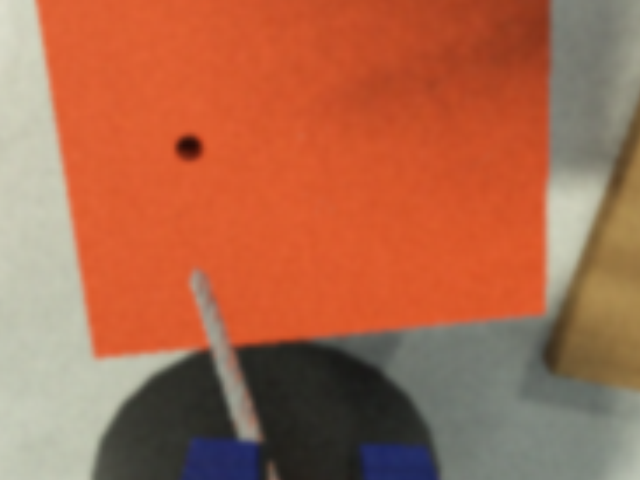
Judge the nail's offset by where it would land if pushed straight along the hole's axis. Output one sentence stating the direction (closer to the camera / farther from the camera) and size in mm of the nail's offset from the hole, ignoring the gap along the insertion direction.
The nail is 2 mm farther from the camera.

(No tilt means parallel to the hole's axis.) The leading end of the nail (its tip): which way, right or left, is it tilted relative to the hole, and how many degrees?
Left, 7°
